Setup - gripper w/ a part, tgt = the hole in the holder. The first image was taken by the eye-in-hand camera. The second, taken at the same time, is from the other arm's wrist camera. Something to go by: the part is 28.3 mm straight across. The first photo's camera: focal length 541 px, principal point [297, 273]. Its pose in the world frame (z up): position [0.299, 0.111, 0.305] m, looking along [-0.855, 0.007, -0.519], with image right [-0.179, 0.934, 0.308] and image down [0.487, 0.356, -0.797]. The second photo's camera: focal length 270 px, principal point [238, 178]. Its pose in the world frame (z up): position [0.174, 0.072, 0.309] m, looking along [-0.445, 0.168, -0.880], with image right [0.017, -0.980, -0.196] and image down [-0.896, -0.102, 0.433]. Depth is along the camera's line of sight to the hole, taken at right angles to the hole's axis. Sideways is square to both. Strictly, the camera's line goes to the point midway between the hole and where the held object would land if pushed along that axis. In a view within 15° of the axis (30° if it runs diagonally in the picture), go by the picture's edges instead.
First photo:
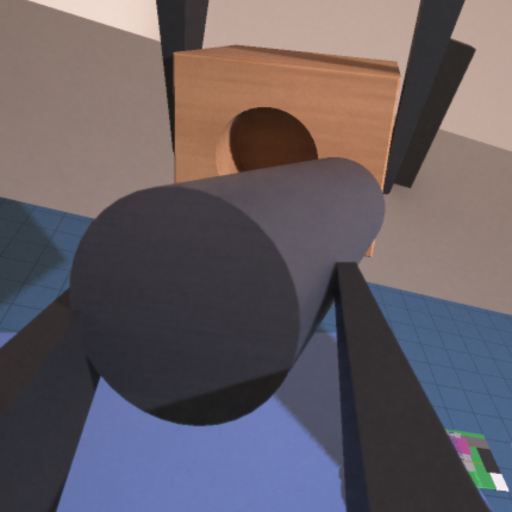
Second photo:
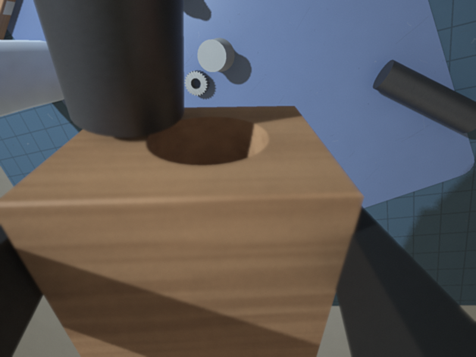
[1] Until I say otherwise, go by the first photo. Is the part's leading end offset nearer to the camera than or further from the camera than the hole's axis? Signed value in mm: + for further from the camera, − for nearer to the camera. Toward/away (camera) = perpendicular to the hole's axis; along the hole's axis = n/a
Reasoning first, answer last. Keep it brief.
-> The first photo: tip at [334, 208], hole at [266, 161]
The second photo: tip at [130, 108], hole at [208, 136]
Let g be the gap along the axis, d the offset away from the first photo's camera, and s the offset to the right in the first photo
s ≈ 23.2 mm
In the first photo it looks -3.3 mm out along the axis: 0.3 g + 0.92 d - 0.23 s = -3.3
In the second photo it looks 8.4 mm out along the axis: 0.92 g + 0.34 d + 0.18 s = 8.4
Solving: g = 4.3 mm, d = 0.8 mm
Final answer: 0.8
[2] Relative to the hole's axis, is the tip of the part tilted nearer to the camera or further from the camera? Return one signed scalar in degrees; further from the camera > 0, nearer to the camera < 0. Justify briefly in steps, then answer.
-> Tip at [334, 208]
50 mm back along its center line: [287, 239]
If it were straight, that would be at [311, 285]
The difference has a component of 25.5 px nearer to the camera
At about 4.65 px/mm, that's 25.5 / 4.65 = 5.5 mm
Its rear end leans asin(5.5 / 50) = 6° that way, so its tip points further from the camera
Final answer: 6
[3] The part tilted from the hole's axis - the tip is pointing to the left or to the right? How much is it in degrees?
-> right, 10°
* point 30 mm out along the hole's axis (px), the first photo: [240, 189]
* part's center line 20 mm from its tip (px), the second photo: [117, 23]
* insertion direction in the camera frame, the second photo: [0.00, 0.85, 0.52]
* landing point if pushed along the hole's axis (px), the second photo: [133, 123]
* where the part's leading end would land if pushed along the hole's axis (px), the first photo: [335, 203]
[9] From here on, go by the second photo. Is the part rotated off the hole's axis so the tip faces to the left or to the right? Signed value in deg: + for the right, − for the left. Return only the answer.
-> -4
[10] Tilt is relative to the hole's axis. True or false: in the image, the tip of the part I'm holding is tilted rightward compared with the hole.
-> False
